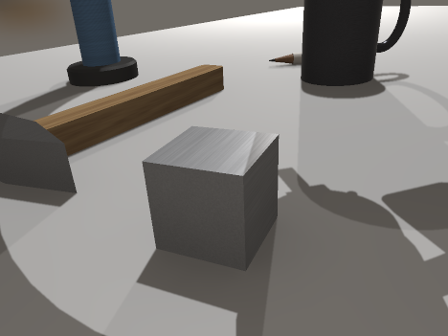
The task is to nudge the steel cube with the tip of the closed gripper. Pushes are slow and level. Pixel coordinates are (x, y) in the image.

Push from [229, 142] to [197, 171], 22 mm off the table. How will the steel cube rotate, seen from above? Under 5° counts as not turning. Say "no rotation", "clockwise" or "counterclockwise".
counterclockwise
